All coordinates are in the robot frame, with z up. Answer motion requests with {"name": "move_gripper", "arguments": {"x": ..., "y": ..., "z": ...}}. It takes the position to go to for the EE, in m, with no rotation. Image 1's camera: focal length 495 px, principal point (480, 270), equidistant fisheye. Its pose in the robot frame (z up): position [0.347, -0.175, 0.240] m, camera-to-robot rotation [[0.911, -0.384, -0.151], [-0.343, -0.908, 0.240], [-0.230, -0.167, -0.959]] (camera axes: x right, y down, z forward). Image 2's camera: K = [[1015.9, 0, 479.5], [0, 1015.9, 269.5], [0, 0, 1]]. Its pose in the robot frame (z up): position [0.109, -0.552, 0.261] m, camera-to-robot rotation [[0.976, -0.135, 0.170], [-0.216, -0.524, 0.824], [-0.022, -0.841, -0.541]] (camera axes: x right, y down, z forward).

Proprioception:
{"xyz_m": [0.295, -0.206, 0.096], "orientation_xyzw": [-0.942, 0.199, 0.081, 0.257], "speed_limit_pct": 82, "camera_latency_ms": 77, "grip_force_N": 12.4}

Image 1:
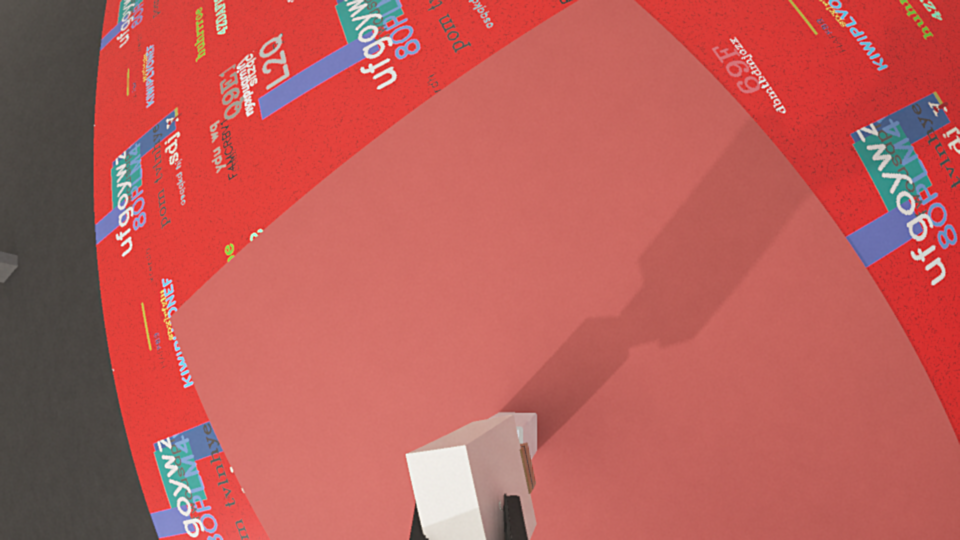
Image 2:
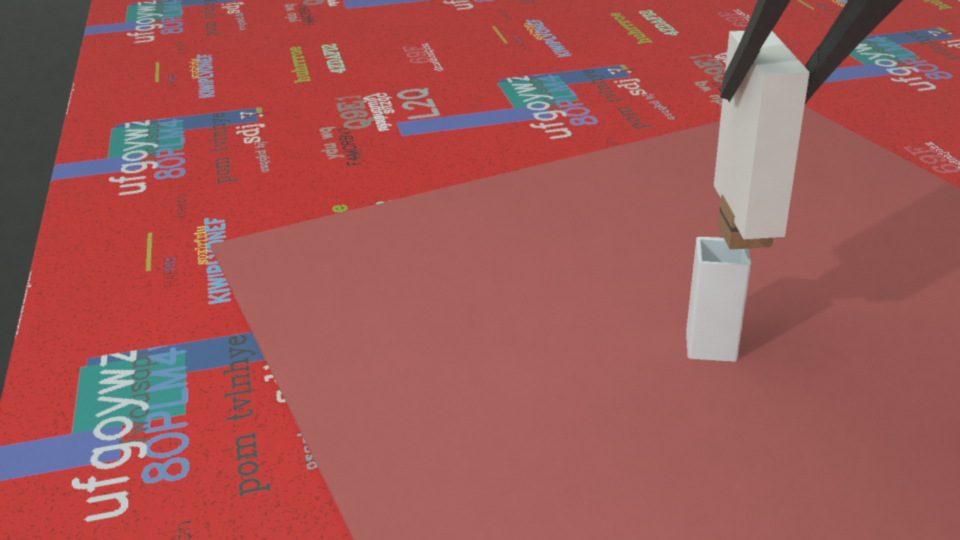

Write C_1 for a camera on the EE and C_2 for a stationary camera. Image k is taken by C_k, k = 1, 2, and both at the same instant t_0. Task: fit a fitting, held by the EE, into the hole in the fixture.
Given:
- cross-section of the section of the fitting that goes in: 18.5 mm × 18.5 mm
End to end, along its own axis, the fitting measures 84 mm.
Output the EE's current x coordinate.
0.295 m
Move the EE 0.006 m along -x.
{"name": "move_gripper", "arguments": {"x": 0.289, "y": -0.206, "z": 0.096}}
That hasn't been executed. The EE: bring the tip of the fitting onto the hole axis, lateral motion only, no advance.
{"name": "move_gripper", "arguments": {"x": 0.290, "y": -0.199, "z": 0.096}}
